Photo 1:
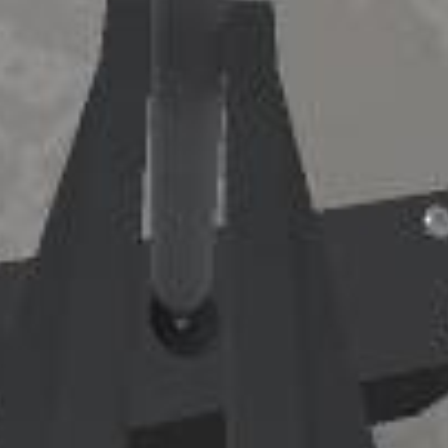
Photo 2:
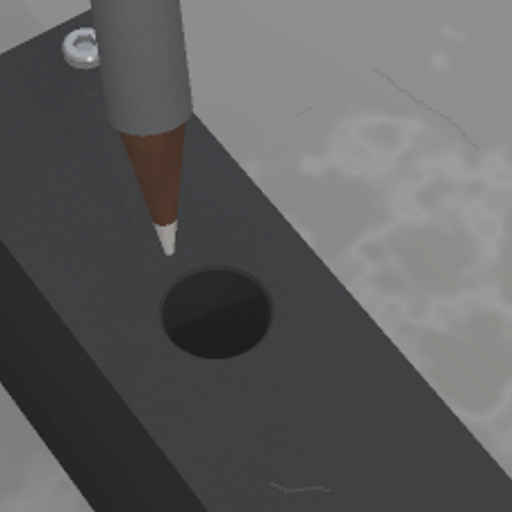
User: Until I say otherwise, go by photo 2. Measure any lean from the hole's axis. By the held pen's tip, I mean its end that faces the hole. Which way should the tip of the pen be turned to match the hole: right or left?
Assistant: Left
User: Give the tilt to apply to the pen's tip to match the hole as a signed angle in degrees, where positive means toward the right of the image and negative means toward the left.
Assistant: -4.0°
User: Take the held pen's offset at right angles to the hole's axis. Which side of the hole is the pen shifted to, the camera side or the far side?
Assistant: The far side, 2 mm.
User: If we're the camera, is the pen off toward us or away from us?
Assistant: away from us
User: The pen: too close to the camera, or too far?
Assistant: Too far
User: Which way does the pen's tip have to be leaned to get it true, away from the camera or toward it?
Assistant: Away
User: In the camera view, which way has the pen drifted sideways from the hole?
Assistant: To the left
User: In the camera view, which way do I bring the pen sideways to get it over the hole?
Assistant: To the right
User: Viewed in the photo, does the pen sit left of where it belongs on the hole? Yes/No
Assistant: Yes
